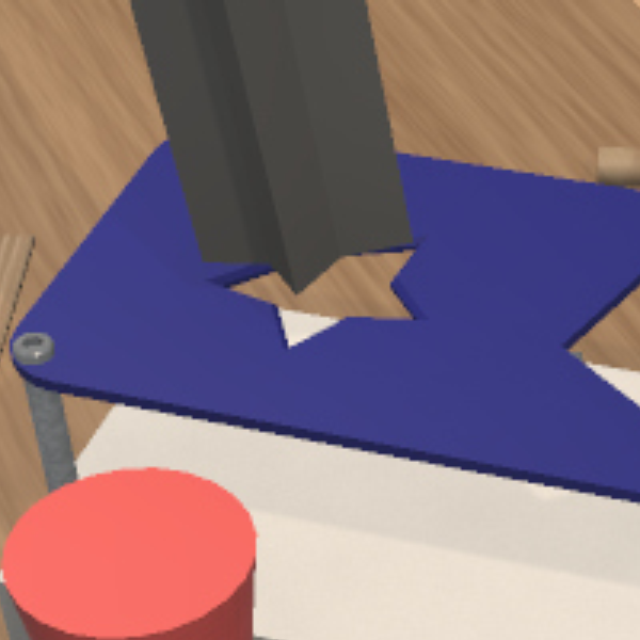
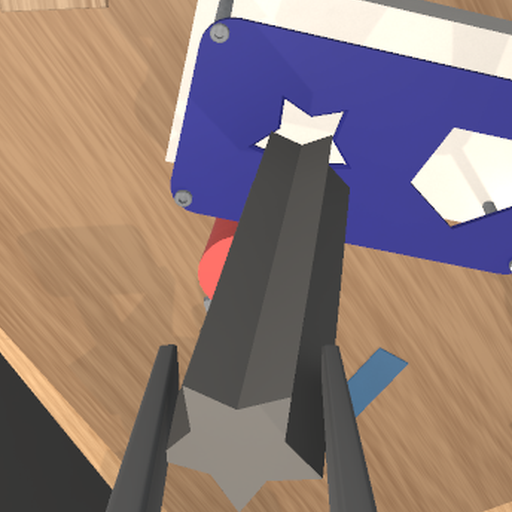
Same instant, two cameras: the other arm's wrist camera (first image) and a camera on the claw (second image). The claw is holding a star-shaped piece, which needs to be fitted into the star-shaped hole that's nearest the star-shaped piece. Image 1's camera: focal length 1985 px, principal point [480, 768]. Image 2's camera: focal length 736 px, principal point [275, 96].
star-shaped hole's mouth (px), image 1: [328, 278]
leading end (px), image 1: [311, 233]
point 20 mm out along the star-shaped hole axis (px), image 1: [319, 161]
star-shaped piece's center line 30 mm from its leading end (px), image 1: [266, 41]
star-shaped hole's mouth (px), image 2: [304, 143]
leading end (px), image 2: [301, 170]
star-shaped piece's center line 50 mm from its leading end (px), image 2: [280, 259]
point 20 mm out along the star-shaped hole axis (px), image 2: [306, 173]
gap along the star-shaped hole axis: 11 mm
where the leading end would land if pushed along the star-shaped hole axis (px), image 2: [300, 154]
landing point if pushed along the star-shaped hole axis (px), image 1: [317, 294]
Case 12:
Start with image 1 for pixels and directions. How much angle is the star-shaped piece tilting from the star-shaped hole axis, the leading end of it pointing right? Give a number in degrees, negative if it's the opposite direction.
7
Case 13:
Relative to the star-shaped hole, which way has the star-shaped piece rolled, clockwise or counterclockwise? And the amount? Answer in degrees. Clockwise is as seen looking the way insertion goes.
counterclockwise, 13°
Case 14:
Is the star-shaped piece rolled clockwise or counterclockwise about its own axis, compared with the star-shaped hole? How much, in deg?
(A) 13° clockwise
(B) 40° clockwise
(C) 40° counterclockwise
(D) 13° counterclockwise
D
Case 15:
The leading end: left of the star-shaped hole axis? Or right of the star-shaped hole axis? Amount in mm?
left, 2 mm
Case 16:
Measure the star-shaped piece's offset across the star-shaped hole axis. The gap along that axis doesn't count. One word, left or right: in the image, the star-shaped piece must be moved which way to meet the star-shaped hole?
right
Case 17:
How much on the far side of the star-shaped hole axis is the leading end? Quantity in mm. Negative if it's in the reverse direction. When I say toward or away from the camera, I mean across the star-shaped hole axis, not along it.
-4
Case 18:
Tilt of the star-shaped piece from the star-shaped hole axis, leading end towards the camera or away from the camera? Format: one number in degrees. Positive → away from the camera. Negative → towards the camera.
-3
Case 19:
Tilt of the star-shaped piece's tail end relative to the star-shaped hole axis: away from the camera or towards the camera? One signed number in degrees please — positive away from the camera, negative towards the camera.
3
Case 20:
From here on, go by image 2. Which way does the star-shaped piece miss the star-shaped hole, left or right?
left
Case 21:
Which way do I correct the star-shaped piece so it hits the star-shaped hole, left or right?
right
